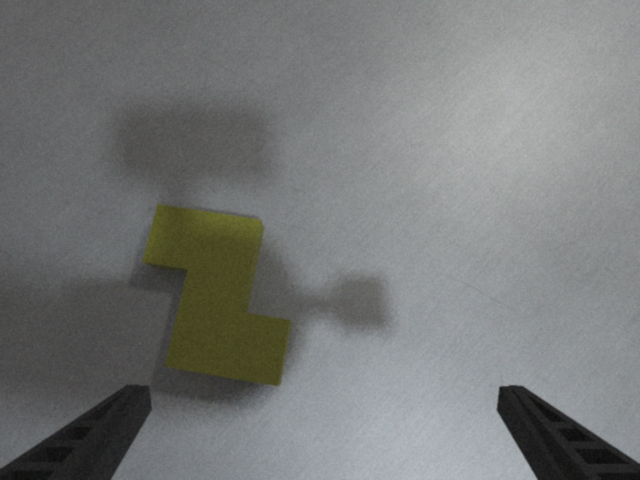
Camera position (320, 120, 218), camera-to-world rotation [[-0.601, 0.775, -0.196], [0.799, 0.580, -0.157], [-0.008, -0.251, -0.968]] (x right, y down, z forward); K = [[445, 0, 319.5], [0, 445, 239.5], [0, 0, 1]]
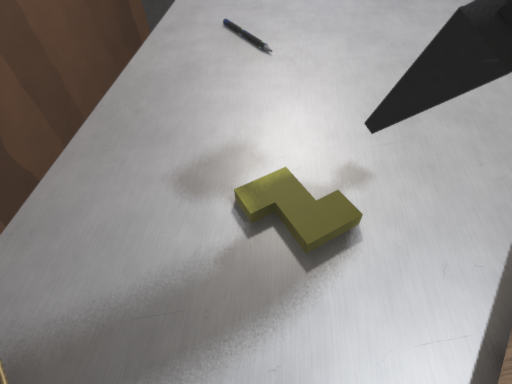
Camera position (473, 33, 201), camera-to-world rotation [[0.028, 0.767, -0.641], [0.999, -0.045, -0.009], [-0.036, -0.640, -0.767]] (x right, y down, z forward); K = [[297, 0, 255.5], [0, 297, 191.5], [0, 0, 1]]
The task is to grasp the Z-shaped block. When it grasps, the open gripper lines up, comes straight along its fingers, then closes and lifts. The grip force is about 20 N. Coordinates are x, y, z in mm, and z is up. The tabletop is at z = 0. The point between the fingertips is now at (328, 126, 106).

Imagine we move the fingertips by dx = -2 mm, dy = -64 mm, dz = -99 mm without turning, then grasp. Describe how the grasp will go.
It's held firmly, and lifts cleanly.

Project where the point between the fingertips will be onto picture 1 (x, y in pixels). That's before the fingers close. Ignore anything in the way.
(217, 289)

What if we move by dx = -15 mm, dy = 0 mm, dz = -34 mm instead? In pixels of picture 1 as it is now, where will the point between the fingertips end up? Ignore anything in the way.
(352, 347)

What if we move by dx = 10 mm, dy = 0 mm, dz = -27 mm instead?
(303, 417)
